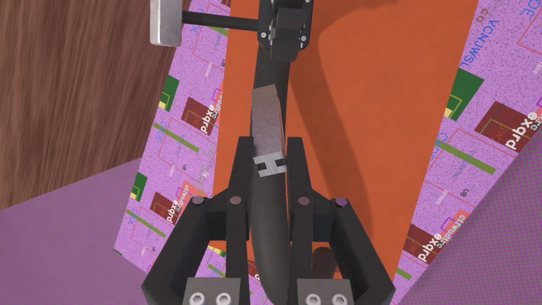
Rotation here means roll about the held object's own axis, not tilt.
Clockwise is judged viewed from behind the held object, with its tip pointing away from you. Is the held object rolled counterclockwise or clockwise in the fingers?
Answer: Counterclockwise
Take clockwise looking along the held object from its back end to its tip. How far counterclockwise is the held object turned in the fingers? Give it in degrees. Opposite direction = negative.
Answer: 15
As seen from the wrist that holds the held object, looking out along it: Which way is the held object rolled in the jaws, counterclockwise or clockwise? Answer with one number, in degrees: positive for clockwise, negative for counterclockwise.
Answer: -15
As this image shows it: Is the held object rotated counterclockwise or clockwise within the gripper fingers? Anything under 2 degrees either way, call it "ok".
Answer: Counterclockwise
